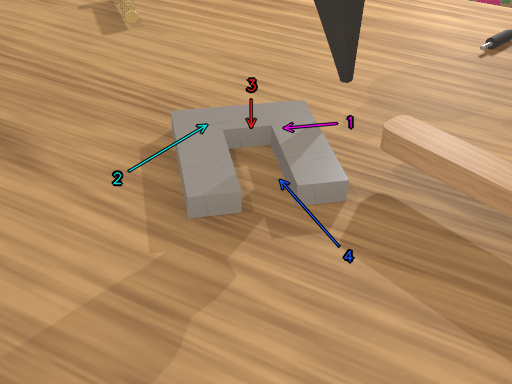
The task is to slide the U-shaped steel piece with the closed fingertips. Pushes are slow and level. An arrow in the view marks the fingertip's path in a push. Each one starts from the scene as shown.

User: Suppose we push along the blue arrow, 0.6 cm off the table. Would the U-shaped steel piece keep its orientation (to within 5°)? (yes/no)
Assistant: yes

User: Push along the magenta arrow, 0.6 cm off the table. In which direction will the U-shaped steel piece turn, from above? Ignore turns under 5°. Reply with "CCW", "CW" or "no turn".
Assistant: CCW
